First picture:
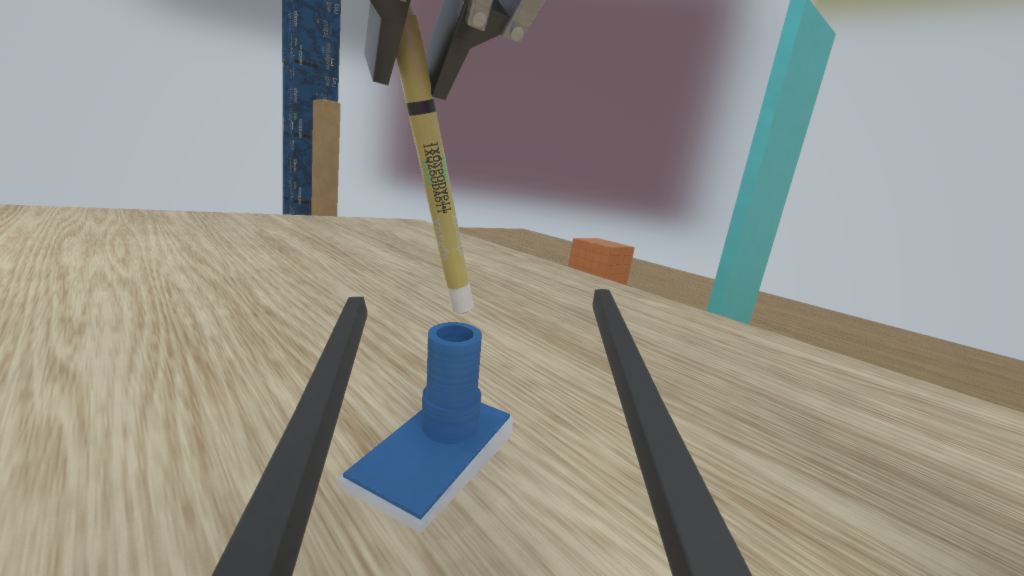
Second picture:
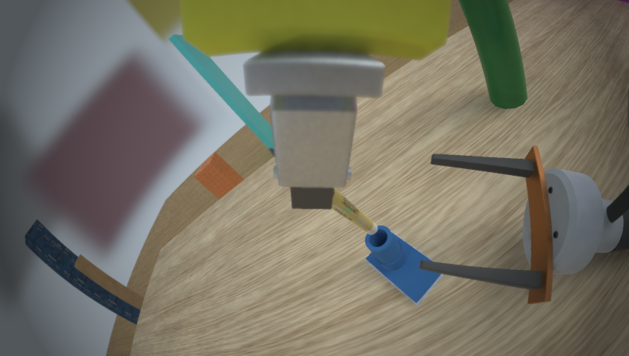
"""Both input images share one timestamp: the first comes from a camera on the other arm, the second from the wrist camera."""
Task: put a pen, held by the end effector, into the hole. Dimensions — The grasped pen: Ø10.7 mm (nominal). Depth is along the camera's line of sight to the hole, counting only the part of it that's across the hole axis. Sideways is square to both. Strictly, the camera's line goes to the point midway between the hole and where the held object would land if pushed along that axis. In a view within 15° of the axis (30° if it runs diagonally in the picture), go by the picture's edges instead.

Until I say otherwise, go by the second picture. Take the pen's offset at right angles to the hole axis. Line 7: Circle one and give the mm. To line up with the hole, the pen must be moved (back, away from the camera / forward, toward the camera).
Forward, toward the camera, 3.9 mm
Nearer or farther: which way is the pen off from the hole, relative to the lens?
Farther
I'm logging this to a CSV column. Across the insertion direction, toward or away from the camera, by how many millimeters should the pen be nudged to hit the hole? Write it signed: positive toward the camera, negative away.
3.9
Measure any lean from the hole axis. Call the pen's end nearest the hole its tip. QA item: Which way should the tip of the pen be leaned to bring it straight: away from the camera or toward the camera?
The tip should be leaned 13° toward the camera.
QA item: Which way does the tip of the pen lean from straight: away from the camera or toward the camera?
The tip leans 13° away from the camera.
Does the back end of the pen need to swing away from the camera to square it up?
Yes
